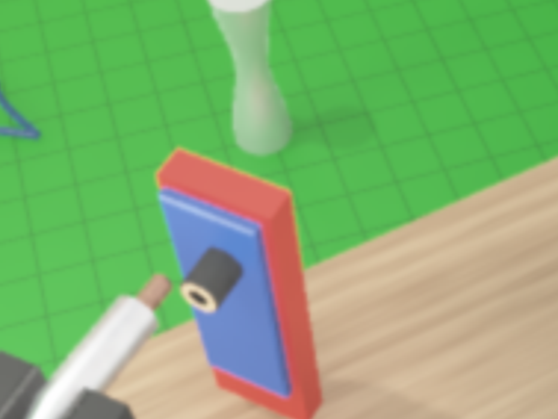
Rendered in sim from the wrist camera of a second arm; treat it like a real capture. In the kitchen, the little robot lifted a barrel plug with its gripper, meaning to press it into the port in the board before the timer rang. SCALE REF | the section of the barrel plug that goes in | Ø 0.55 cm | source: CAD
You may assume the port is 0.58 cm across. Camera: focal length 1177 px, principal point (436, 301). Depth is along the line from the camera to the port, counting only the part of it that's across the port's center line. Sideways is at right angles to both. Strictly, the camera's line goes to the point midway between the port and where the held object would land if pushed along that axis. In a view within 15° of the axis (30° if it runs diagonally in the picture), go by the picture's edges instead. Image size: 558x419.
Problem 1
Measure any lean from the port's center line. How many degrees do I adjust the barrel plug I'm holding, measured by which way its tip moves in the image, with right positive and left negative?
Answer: -2°
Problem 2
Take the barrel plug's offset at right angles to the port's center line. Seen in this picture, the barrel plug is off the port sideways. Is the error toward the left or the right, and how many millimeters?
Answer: Toward the left, 9 mm
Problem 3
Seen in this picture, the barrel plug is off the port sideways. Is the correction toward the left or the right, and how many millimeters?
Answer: Toward the right, 9 mm
